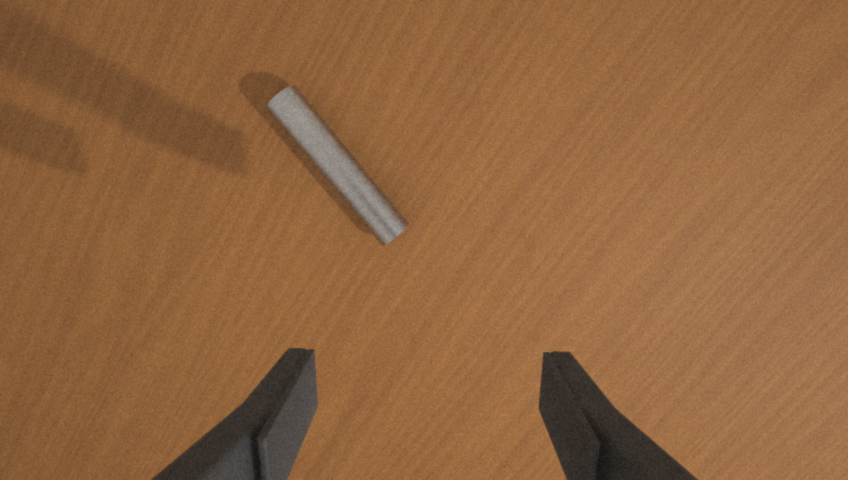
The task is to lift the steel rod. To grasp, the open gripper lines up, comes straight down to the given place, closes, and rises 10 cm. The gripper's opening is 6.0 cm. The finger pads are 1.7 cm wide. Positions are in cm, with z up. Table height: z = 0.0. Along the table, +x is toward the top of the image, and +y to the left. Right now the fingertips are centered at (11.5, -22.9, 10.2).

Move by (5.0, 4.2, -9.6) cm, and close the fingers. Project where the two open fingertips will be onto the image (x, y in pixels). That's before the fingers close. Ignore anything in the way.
(276, 165) and (403, 166)

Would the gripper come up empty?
No.
